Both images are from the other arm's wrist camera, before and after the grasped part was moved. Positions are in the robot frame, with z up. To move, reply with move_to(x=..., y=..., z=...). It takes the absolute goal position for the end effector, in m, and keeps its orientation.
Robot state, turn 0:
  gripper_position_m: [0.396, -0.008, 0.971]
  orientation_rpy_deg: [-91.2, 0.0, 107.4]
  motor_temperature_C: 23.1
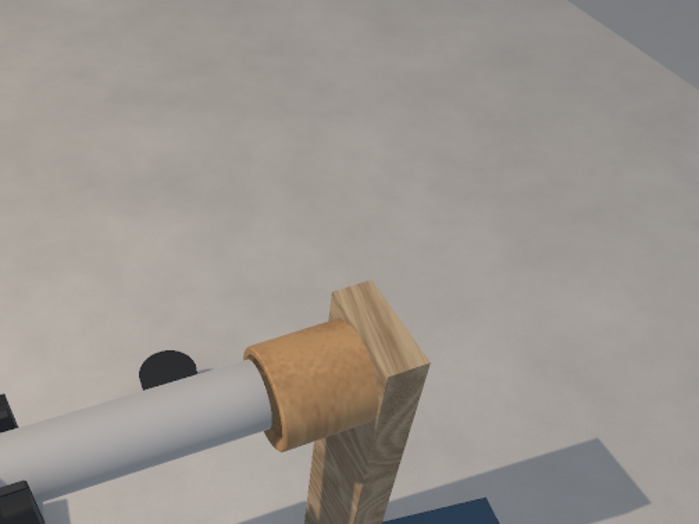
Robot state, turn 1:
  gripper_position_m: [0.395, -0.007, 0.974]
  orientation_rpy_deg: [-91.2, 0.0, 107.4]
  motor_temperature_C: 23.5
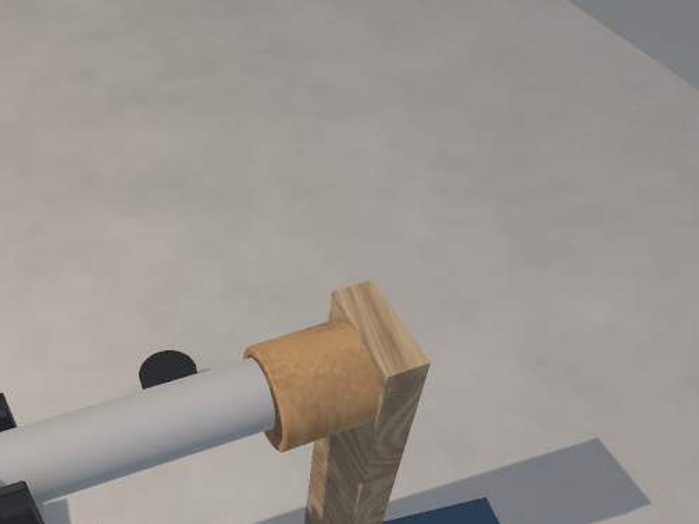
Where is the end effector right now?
[0.395, -0.007, 0.974]
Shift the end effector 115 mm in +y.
move_to(x=0.395, y=0.108, z=0.974)
